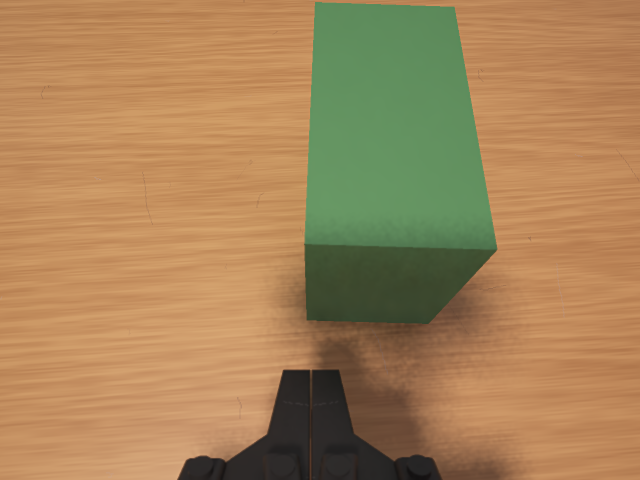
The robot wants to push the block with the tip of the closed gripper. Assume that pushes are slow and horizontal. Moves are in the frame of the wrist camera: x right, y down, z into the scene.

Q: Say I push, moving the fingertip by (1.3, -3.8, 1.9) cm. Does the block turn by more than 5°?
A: No.

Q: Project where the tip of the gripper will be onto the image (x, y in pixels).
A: (355, 236)

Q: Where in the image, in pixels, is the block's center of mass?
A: (375, 174)

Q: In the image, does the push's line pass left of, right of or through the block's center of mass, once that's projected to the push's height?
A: Through it

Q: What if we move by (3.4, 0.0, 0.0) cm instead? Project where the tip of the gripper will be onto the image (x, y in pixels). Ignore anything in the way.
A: (443, 384)

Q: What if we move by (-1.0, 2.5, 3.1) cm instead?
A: (282, 426)

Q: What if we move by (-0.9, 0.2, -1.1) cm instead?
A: (269, 409)

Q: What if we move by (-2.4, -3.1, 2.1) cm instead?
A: (234, 261)
